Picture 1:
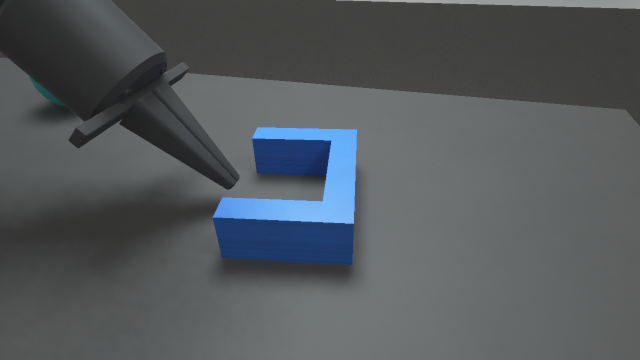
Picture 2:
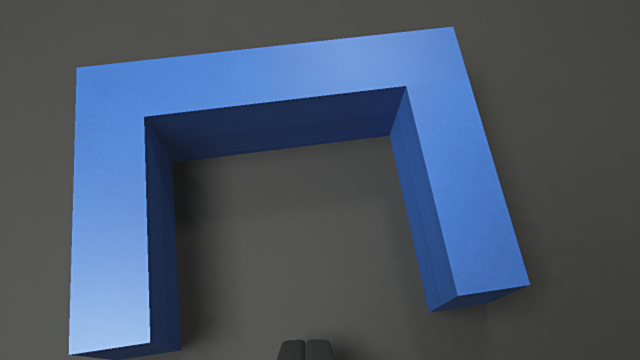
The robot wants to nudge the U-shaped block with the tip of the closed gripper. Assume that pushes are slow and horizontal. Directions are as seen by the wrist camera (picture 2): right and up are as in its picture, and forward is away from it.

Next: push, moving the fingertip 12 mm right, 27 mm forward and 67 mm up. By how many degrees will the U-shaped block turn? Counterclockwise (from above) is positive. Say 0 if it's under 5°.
8
